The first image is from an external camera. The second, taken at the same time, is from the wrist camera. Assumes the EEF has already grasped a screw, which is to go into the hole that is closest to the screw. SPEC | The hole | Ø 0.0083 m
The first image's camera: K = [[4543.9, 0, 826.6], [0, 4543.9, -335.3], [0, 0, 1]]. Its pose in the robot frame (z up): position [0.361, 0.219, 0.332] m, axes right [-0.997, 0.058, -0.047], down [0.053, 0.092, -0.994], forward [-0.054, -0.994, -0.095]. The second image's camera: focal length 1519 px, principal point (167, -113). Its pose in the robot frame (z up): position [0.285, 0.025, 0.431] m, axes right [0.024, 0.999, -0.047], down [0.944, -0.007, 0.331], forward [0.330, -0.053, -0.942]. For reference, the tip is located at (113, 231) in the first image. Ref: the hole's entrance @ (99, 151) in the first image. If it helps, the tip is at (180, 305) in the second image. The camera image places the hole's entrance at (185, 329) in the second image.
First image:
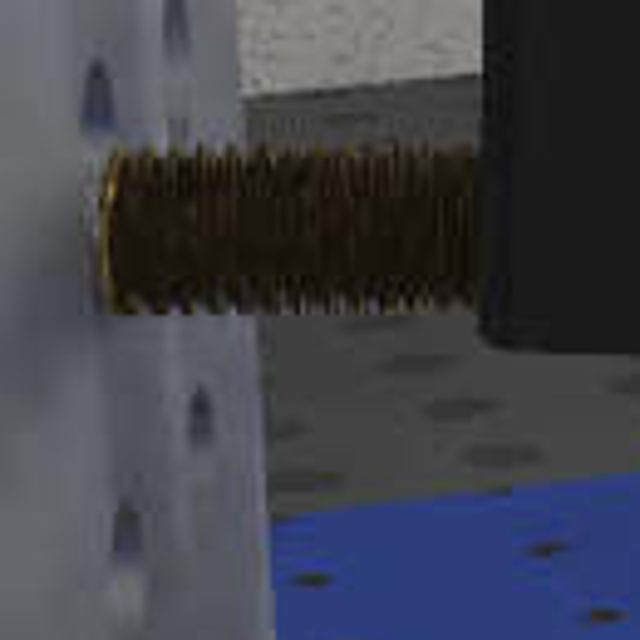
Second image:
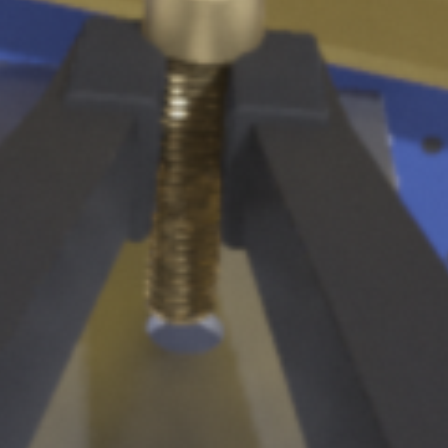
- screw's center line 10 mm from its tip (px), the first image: (335, 228)
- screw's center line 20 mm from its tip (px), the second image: (193, 142)
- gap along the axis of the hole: 0.2 mm
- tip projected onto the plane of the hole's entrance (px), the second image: (180, 307)
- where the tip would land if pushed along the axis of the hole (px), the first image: (108, 232)
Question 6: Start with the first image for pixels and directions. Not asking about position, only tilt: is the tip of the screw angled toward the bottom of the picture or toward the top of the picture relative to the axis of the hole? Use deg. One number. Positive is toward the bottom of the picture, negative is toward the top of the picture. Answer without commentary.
-1
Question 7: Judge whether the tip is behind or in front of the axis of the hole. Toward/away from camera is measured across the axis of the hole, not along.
behind
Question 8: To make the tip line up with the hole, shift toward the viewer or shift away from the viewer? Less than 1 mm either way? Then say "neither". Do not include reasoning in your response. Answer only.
toward
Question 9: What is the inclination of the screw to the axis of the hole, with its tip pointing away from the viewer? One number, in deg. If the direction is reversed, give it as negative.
0
